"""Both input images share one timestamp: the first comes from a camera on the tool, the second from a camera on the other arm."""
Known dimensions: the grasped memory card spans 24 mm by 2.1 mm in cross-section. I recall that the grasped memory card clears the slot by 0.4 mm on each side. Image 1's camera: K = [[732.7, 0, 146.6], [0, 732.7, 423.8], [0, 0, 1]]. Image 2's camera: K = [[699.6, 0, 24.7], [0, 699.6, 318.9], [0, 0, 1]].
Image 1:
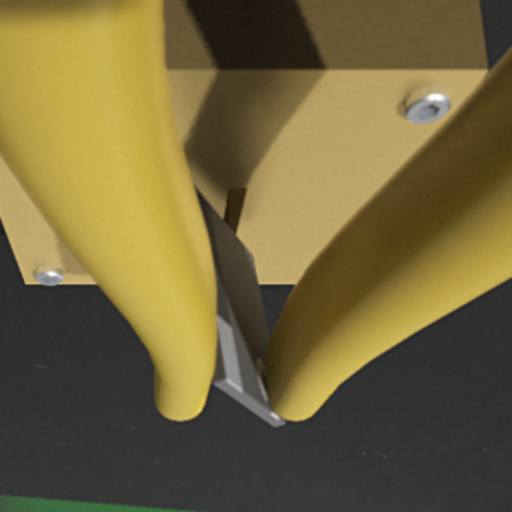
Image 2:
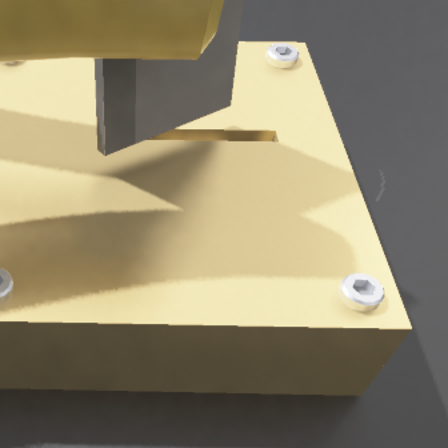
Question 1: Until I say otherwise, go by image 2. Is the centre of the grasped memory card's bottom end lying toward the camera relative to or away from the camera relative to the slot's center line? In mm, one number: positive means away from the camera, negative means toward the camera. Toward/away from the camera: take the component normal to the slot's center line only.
-4
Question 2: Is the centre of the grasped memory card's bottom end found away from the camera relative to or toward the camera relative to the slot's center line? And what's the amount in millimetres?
Toward, 4 mm
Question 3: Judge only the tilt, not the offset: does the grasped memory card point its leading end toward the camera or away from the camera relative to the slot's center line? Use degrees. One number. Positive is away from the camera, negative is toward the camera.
-5
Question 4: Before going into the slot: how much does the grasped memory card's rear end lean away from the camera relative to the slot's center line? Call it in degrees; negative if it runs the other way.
5
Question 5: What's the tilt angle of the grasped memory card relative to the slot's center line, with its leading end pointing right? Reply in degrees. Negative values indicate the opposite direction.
8
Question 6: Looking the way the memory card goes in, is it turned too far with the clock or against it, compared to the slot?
Against it
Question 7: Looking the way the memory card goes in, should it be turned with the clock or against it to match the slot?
With it
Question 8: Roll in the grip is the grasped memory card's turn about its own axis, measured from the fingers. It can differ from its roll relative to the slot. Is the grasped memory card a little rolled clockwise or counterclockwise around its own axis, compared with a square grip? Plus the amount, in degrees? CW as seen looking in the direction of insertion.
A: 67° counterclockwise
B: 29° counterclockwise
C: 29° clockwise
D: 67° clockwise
B
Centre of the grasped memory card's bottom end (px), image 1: (220, 224)
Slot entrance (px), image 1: (229, 227)
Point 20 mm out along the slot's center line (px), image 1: (233, 337)
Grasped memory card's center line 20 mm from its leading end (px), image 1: (239, 333)
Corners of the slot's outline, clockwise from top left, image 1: (229, 188), (247, 188), (230, 260), (214, 260)
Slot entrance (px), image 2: (201, 134)
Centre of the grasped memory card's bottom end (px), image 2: (165, 128)
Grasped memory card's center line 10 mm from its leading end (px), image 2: (168, 69)
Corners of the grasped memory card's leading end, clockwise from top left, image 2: (97, 151), (222, 101), (230, 106), (104, 157)
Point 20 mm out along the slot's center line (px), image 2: (230, 21)
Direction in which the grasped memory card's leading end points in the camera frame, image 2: [0.11, 0.68, 0.72]
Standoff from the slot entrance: 3 mm
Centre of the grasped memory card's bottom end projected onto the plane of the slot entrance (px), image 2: (162, 143)
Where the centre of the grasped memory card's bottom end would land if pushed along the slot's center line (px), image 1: (219, 207)
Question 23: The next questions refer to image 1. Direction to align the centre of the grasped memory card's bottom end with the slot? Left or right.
Right
